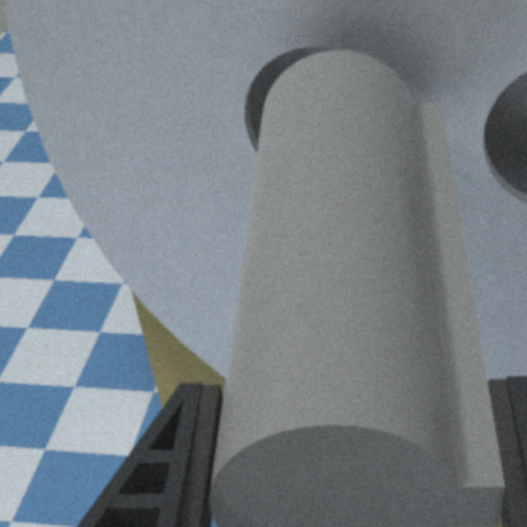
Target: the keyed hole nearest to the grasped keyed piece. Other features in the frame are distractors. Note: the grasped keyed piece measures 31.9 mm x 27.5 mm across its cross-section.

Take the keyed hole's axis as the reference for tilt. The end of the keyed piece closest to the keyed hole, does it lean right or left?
It leans left.

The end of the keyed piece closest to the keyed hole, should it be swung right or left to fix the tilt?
It should be swung right.

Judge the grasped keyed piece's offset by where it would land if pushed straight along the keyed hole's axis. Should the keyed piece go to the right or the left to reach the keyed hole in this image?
The left

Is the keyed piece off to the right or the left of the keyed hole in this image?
The right

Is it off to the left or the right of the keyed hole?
right

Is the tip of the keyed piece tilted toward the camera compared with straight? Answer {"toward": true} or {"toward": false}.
{"toward": false}

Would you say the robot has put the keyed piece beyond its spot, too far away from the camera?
No

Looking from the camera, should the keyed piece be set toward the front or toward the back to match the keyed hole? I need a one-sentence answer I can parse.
It should be set toward the back.
